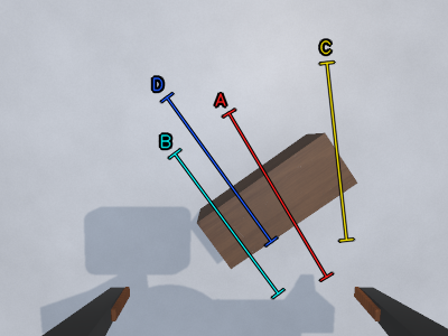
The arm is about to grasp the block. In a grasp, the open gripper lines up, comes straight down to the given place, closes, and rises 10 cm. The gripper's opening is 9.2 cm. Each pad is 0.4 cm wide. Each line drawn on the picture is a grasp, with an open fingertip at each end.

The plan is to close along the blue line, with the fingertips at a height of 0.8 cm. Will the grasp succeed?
Yes
